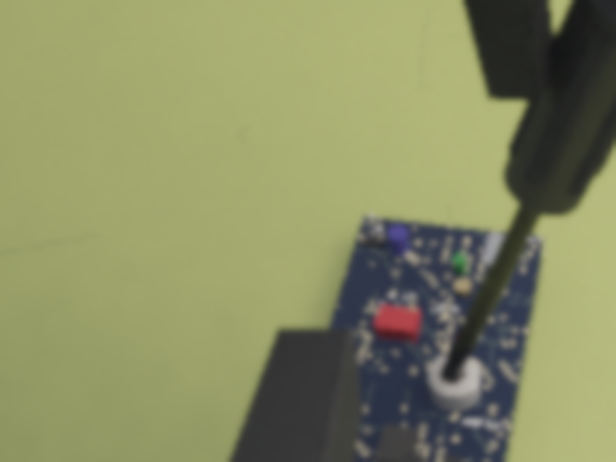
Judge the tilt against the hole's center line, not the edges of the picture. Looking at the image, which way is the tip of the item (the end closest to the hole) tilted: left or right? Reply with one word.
left

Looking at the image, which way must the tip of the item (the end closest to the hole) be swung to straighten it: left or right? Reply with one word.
right

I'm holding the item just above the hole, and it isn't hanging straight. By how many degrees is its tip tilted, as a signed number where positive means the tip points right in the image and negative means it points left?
-17°

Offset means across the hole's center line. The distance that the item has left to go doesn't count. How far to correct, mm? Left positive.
-1 mm

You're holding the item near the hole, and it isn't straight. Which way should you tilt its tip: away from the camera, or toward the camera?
toward

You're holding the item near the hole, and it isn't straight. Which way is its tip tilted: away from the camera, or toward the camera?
away

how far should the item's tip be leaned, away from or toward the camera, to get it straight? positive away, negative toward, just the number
-2°
